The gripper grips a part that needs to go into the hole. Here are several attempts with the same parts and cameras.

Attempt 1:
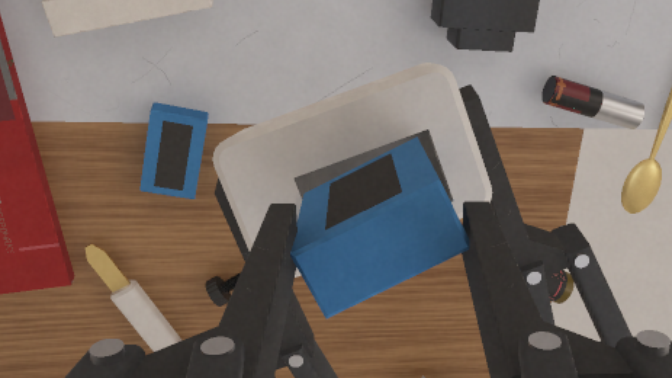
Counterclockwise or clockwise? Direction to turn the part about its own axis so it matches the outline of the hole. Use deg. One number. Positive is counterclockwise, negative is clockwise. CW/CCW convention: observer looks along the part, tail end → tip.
-7

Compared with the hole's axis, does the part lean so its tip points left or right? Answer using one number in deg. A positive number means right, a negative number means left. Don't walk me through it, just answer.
-2

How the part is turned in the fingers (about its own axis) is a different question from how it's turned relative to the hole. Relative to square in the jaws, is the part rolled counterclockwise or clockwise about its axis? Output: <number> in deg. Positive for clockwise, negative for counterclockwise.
-26
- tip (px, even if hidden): [373, 190]
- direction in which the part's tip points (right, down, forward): [-0.05, -0.26, 0.96]

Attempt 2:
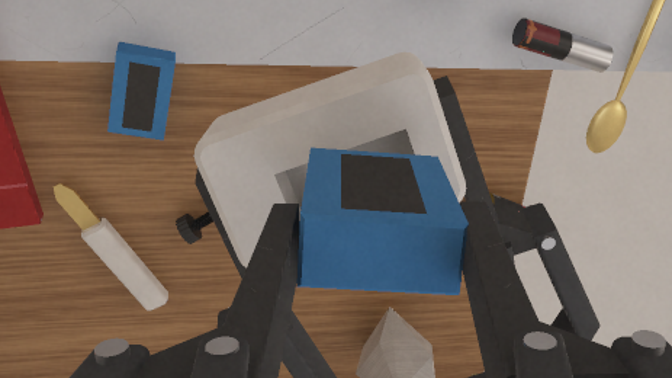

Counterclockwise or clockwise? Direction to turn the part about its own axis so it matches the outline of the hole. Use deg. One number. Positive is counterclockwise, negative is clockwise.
24

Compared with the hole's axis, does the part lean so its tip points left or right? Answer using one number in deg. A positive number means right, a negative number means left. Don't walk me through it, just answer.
0

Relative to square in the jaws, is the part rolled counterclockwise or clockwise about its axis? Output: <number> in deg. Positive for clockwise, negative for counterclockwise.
5
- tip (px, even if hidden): [372, 180]
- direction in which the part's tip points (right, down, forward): [-0.06, -0.33, 0.94]

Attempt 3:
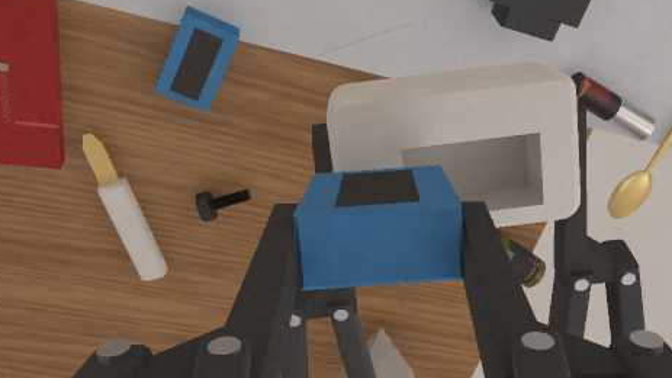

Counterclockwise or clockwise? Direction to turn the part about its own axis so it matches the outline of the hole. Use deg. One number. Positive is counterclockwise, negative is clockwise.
3

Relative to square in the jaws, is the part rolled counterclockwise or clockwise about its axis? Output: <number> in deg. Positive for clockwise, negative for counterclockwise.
-3
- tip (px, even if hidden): [379, 198]
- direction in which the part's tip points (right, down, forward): [-0.02, -0.21, 0.98]

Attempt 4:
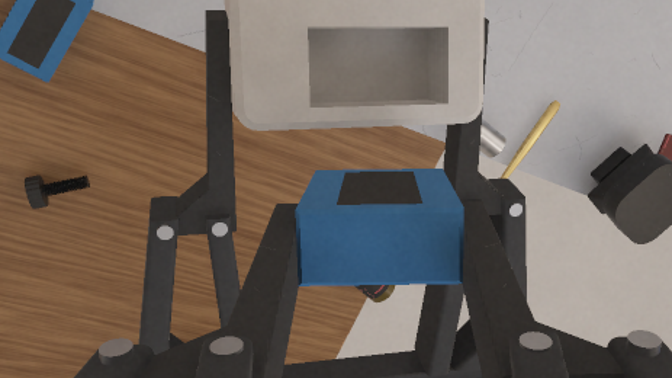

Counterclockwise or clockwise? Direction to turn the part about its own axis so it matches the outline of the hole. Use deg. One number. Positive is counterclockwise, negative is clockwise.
0

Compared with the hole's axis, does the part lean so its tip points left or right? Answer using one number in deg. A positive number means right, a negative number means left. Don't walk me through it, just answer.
14

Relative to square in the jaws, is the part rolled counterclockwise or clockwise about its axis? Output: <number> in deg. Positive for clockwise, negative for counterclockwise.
0
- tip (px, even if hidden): [379, 198]
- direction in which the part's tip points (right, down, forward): [-0.02, -0.21, 0.98]

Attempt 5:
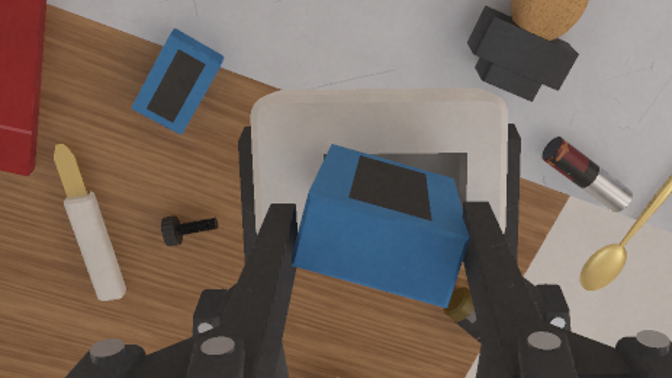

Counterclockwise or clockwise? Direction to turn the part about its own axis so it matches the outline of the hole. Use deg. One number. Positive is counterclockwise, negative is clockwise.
17

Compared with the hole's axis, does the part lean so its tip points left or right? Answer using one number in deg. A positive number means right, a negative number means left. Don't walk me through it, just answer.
2

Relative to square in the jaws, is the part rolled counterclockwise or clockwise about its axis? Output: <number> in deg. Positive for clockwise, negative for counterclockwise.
17
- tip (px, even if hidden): [384, 188]
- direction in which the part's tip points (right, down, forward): [0.01, -0.28, 0.96]

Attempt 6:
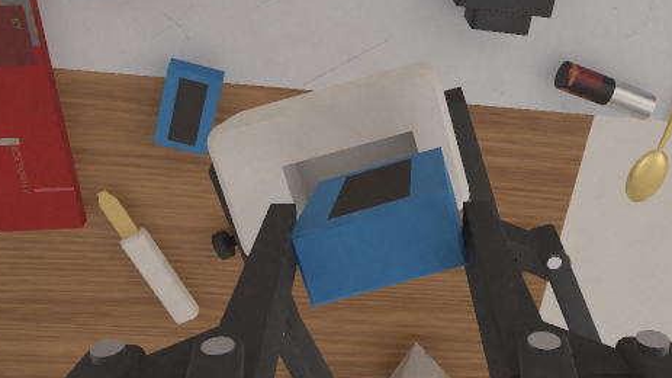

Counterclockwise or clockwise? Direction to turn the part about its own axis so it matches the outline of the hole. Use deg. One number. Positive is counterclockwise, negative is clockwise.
-1

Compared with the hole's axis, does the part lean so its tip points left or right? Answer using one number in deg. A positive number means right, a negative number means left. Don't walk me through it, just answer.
0

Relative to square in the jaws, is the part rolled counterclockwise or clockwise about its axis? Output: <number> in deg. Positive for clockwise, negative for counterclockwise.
-16
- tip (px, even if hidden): [388, 191]
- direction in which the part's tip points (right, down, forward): [0.03, -0.26, 0.97]

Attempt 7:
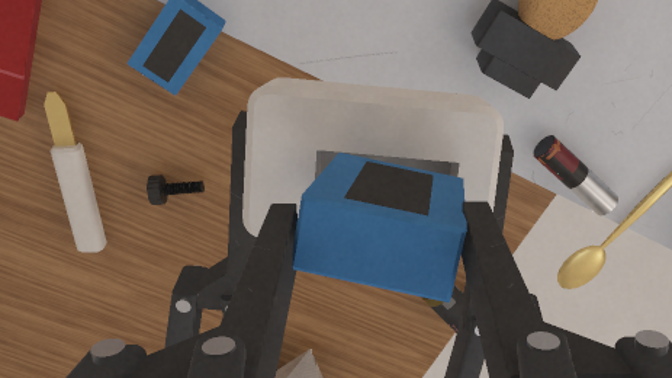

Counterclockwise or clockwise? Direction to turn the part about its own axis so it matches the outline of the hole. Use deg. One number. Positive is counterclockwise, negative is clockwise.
6

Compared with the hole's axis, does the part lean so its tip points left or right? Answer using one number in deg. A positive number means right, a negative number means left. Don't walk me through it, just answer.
5

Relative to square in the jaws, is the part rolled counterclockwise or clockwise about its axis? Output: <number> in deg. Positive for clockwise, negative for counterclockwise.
12
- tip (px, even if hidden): [395, 193]
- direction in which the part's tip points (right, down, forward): [0.08, -0.25, 0.97]

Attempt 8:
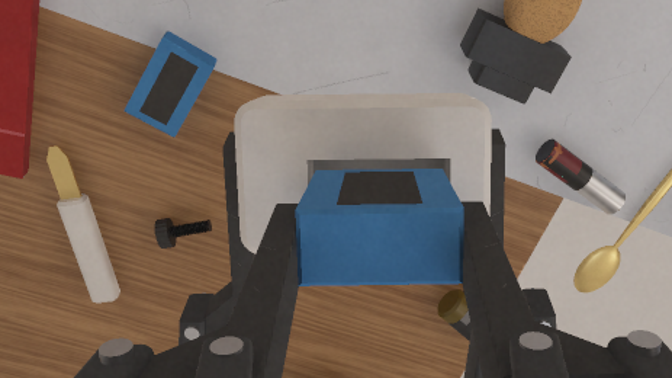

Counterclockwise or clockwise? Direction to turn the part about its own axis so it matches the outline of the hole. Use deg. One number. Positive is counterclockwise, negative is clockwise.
0

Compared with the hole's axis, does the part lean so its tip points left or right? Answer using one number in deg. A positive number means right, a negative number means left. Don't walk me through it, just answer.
0

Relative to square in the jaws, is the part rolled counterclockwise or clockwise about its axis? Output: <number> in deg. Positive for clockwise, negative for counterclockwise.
0
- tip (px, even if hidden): [379, 198]
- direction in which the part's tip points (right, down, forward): [-0.02, -0.21, 0.98]
